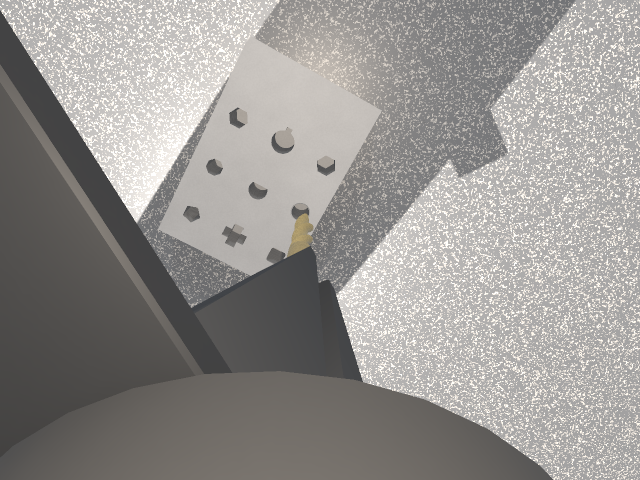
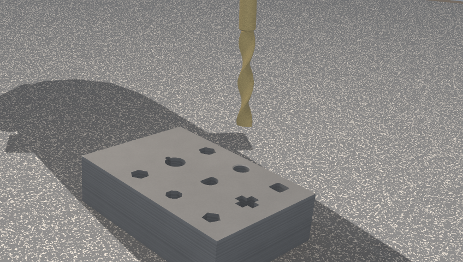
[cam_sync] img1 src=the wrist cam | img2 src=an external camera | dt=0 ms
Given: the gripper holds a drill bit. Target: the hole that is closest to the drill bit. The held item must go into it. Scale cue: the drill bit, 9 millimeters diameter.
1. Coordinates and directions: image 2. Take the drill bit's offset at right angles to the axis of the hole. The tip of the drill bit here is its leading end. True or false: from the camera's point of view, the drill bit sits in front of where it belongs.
False

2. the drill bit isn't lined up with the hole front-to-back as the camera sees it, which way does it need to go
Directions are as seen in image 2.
forward, toward the camera

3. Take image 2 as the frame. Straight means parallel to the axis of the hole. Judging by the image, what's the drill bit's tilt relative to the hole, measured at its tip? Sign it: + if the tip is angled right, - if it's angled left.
3°

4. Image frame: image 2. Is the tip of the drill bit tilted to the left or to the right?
The tip is tilted to the right.
